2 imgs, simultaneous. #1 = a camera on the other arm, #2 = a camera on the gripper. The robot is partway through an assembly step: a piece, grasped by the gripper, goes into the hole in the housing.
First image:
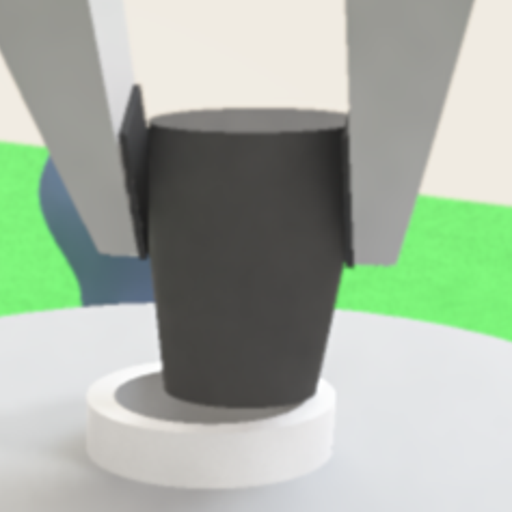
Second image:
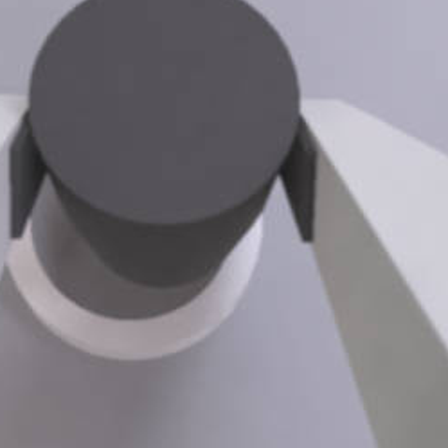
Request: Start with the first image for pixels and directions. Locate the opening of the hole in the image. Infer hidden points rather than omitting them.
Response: (209, 394)
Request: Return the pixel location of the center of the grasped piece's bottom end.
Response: (239, 389)
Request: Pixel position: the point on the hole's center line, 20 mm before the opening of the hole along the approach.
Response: (213, 276)
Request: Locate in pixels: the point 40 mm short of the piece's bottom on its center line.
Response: (253, 144)
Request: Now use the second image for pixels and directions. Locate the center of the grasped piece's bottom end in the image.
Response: (162, 209)
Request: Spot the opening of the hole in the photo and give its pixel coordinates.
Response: (132, 218)
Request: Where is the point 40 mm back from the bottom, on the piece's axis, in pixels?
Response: (164, 106)
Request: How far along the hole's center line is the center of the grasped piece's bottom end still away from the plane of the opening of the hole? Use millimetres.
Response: 0.8 mm
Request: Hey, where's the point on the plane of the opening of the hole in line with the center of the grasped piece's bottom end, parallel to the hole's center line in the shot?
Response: (162, 210)
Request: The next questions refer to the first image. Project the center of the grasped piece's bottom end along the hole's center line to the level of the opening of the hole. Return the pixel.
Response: (239, 393)
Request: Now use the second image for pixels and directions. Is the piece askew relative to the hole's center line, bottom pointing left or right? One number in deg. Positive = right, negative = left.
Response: 0
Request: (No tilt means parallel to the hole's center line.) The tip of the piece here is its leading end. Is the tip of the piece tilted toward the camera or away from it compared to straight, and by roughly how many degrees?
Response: Toward the camera, 3°
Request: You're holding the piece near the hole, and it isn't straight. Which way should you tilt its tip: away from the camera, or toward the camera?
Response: away
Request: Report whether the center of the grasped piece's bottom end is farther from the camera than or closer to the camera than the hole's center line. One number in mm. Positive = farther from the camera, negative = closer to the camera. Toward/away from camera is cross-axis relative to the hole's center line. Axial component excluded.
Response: 0.9
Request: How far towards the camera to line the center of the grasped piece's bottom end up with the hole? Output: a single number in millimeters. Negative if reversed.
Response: 0.9
